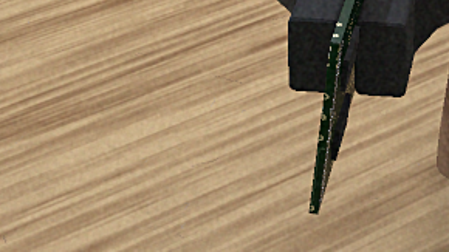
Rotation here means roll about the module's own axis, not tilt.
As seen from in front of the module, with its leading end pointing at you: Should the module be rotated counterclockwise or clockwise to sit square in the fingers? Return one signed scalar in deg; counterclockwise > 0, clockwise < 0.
7
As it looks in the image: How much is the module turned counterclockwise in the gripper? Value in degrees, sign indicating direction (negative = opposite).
-7
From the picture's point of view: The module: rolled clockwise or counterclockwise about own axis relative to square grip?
clockwise
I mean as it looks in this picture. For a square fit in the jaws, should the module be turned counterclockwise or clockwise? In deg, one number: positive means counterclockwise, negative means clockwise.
7
